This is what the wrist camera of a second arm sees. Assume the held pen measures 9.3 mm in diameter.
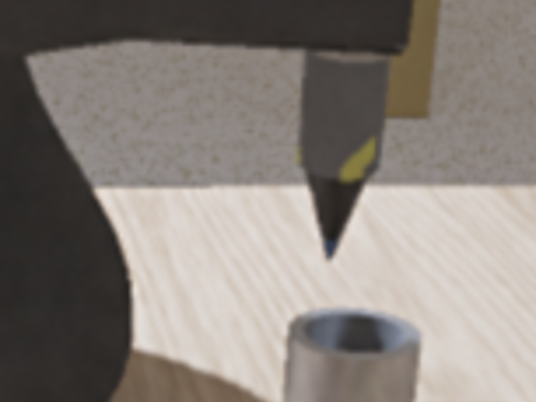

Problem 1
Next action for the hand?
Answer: Tilt the held pen's tail end 5° away from the viewer, pivoting on its leading end. Move the held pen 3.7 mm to the right. Then slide it straight in.
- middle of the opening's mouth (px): (354, 332)
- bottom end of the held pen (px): (329, 259)
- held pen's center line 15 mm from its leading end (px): (340, 132)
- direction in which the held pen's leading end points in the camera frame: [-0.07, 0.82, 0.57]
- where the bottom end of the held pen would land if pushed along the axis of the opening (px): (323, 330)
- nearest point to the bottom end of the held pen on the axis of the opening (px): (361, 261)
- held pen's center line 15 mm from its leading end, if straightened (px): (340, 128)
